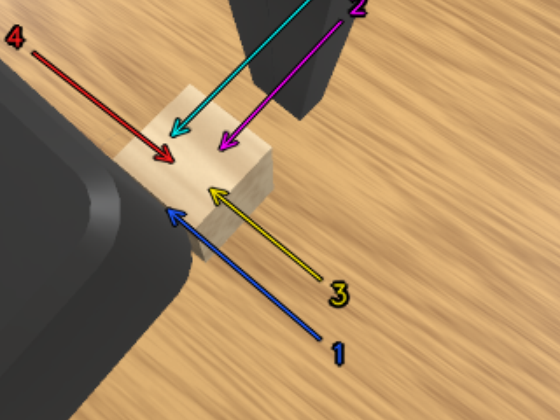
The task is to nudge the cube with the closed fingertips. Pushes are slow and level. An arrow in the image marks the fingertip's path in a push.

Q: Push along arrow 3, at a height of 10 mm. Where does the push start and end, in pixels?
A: From (320, 279) to (211, 189)

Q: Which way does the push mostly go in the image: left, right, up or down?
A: left

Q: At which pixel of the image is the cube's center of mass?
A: (198, 175)

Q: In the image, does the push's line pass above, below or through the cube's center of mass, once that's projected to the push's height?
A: Through it

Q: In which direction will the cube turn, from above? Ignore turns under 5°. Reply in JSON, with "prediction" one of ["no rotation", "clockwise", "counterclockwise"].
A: {"prediction": "no rotation"}
